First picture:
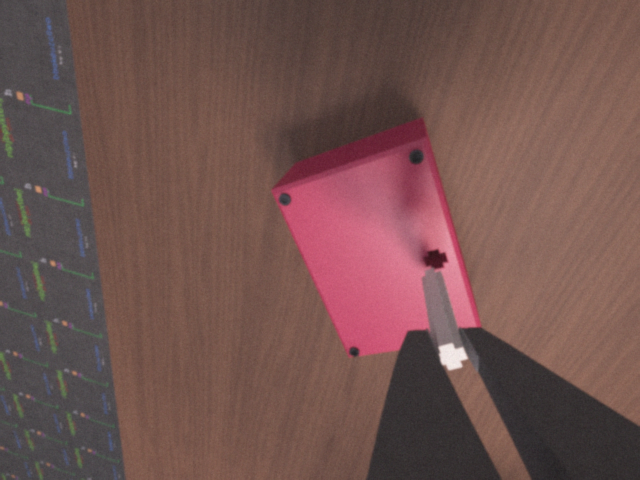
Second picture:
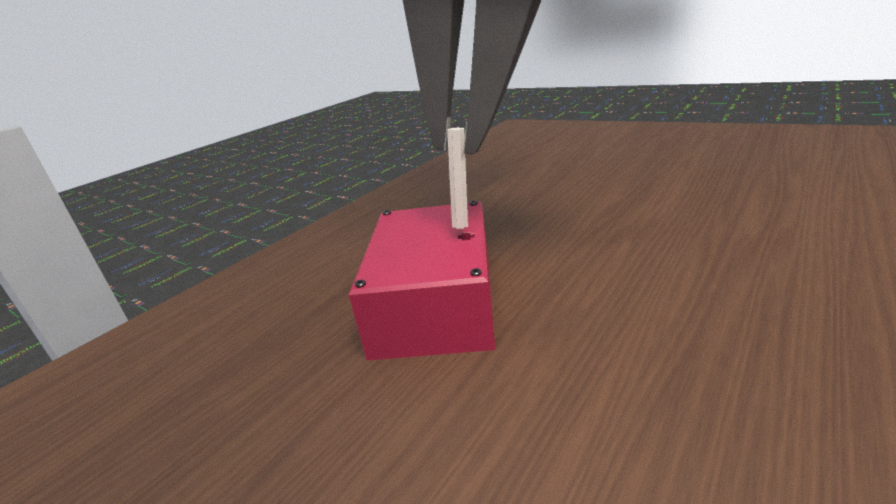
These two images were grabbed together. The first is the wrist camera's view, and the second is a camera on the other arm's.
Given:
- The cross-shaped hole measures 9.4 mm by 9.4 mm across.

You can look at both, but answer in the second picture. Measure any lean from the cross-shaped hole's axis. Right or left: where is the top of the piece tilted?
right
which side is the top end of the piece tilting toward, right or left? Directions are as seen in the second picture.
right
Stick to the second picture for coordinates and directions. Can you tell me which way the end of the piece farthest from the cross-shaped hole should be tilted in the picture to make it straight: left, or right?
Left
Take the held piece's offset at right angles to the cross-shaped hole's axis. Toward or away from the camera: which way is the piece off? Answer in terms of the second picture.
Toward the camera
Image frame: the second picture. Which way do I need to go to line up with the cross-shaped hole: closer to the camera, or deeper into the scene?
Deeper into the scene.
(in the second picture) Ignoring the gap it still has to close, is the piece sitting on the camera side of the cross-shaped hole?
Yes
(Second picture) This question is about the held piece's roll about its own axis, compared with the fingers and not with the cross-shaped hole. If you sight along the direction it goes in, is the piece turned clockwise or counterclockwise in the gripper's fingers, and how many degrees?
Counterclockwise, 21 degrees
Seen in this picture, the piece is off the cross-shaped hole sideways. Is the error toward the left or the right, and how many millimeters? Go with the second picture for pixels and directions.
Toward the left, 2.8 mm
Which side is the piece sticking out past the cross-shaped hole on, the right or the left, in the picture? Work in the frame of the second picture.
left
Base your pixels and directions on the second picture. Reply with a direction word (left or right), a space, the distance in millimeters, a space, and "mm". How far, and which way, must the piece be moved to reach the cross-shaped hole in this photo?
right 2.8 mm
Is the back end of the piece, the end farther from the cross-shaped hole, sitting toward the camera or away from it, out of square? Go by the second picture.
Away from it
